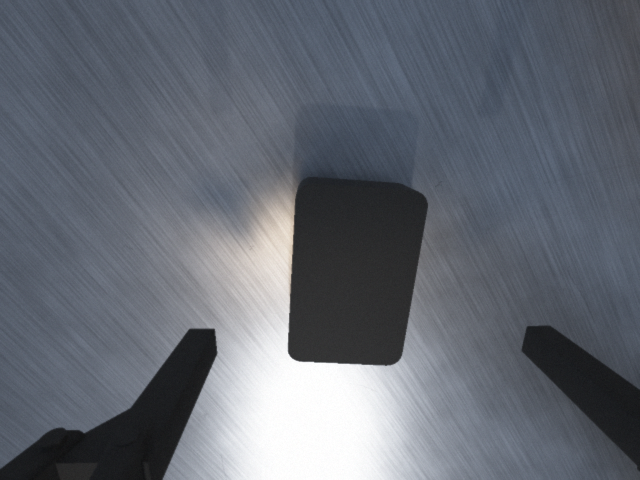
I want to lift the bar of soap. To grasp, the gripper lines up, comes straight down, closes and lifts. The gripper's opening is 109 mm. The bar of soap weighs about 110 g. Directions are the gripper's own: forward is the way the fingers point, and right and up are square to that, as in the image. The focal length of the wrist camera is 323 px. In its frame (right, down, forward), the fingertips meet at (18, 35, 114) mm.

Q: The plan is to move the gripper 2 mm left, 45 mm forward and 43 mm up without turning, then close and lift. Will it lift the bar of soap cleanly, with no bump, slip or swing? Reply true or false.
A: true
